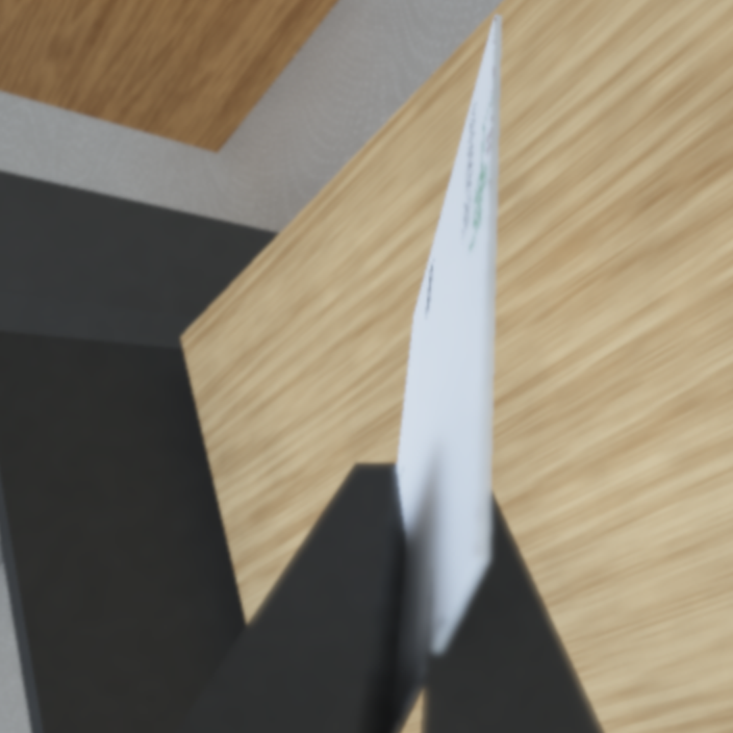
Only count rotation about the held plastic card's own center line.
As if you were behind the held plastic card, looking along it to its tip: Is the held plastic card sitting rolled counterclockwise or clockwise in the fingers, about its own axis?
Clockwise
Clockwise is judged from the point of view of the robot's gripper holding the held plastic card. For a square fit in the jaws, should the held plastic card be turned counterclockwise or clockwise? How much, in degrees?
Counterclockwise, 15 degrees
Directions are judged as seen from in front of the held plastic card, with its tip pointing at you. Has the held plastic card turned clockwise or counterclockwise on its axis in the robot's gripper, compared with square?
Counterclockwise
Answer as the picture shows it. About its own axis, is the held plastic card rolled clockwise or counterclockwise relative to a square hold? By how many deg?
Clockwise, 15 degrees
